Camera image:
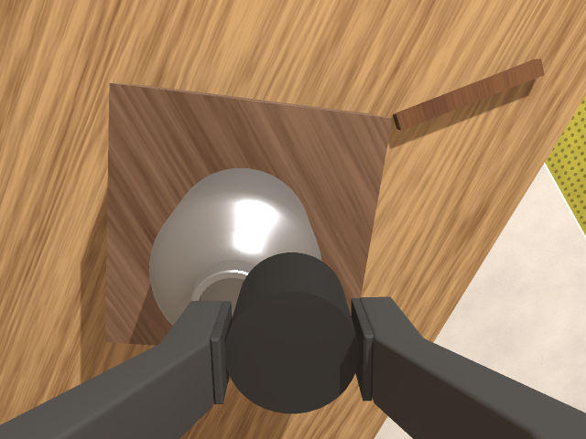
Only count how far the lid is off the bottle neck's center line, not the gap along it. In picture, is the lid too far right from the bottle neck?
Yes
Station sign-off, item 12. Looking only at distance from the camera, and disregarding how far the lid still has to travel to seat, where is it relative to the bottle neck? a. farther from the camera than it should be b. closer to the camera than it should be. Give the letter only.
b
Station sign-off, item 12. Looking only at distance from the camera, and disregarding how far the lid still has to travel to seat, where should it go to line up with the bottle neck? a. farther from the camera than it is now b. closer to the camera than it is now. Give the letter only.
a
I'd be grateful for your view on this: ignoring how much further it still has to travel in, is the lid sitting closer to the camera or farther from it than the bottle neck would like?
closer
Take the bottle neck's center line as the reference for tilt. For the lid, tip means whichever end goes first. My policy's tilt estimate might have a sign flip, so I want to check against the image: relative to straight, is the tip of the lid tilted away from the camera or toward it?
The tip is tilted away from the camera.
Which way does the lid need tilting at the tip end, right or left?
Left
